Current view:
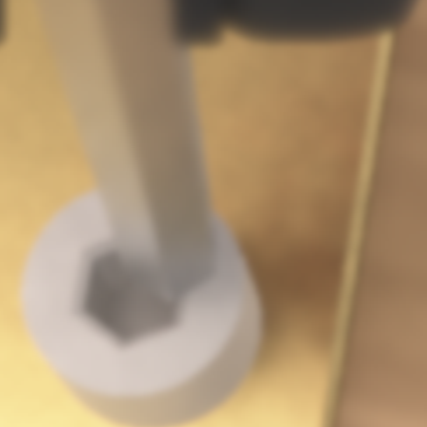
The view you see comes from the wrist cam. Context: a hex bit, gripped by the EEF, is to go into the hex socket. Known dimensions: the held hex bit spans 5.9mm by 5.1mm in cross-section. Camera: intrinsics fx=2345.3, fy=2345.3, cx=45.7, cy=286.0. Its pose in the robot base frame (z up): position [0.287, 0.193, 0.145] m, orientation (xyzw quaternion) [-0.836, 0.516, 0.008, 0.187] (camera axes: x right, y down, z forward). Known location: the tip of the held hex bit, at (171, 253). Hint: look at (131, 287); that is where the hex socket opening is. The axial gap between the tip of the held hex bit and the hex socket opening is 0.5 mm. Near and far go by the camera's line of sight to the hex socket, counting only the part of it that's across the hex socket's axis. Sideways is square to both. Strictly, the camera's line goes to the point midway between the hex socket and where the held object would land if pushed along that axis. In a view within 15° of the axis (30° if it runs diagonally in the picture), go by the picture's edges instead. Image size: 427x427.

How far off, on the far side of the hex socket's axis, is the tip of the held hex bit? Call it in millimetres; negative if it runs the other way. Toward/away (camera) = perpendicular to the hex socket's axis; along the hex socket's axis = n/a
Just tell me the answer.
0

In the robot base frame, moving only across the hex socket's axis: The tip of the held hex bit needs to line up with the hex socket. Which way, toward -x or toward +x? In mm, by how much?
3 mm -x

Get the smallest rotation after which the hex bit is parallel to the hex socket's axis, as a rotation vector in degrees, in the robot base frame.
[-8, 2, 0]
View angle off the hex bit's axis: 13 degrees

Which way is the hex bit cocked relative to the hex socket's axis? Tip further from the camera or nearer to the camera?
Further

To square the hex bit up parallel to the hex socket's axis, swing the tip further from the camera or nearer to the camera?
Nearer
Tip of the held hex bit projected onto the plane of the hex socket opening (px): (172, 256)

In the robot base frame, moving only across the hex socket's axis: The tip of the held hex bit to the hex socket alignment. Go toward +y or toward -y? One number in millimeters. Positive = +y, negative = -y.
+1
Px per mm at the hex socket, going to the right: 17.1
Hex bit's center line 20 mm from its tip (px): (150, 163)

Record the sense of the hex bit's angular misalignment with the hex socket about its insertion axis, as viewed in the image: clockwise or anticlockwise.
anticlockwise

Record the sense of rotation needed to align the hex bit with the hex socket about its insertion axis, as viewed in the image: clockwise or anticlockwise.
clockwise
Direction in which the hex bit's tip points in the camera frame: [0.10, 0.21, 0.97]
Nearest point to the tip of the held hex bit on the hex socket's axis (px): (130, 284)

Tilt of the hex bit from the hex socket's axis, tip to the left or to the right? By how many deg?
3 degrees left

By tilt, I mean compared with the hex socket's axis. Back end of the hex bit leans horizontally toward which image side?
Right

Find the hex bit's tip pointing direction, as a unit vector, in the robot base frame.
[0.04, 0.14, -0.99]
